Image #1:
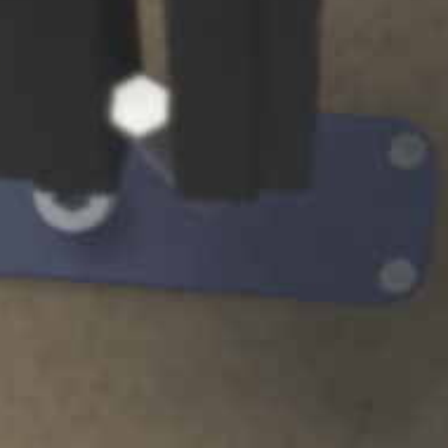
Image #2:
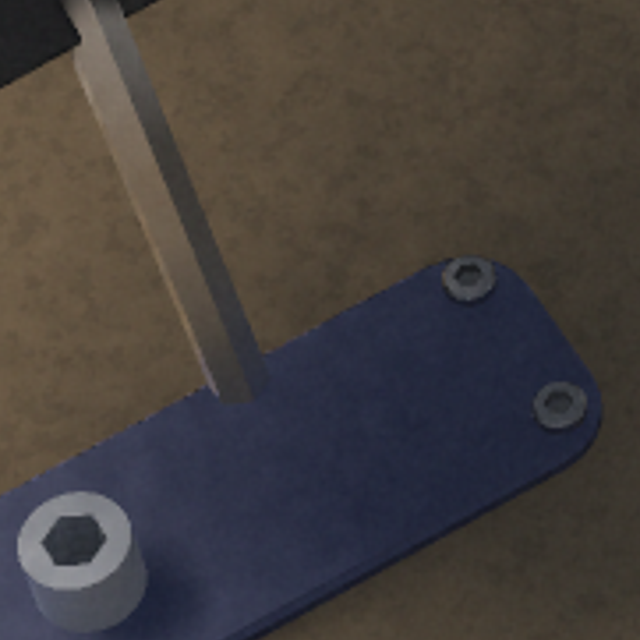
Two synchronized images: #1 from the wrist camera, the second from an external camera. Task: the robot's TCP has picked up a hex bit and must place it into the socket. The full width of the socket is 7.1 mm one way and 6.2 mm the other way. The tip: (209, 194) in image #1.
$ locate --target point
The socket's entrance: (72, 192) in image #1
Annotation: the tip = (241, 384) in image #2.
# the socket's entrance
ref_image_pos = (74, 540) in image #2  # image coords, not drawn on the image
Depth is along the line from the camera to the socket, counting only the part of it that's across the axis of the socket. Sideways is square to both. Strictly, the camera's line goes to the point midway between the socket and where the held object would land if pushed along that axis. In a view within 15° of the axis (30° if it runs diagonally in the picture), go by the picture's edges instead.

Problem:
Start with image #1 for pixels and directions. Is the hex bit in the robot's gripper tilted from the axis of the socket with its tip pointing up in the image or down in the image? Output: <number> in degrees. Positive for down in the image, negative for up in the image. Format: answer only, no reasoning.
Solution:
7
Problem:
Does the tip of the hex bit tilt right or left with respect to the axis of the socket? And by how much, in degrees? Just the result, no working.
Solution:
right, 1 degree
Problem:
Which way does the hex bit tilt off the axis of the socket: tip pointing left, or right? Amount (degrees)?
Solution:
right, 1 degree
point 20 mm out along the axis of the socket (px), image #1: (46, 193)
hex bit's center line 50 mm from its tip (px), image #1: (168, 141)
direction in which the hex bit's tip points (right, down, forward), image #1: [0.06, 0.07, 1.00]
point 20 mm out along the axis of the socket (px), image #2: (36, 440)
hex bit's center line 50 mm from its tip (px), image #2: (114, 78)
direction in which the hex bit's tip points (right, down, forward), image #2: [0.12, 0.63, 0.76]
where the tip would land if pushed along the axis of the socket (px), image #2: (255, 428)
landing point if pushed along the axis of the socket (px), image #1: (214, 194)
